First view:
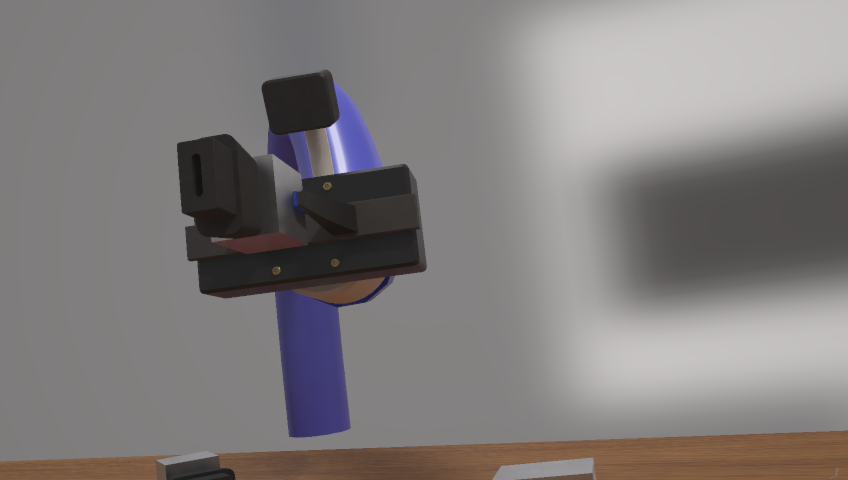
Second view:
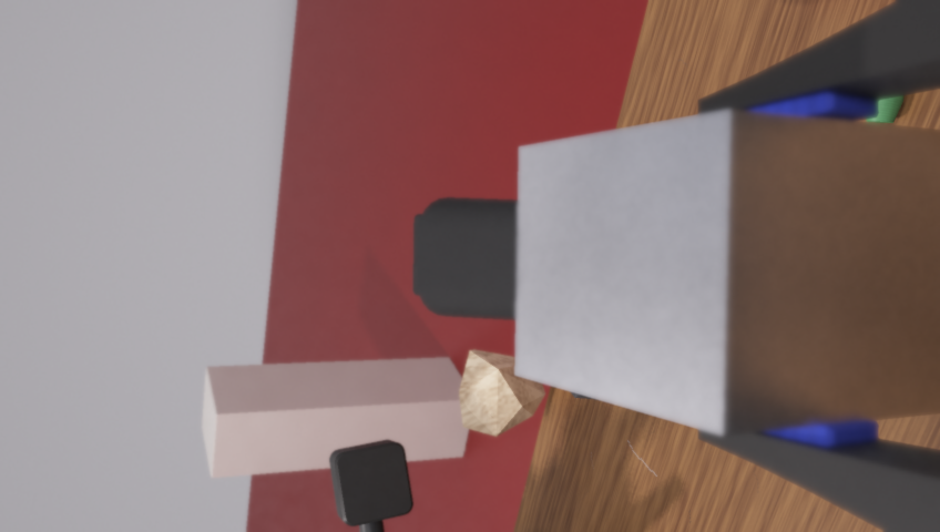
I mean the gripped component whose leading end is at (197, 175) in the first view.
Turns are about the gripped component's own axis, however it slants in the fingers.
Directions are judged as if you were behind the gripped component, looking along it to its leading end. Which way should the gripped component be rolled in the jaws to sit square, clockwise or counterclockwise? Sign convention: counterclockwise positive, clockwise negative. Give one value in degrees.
0
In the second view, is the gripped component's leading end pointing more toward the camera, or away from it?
away
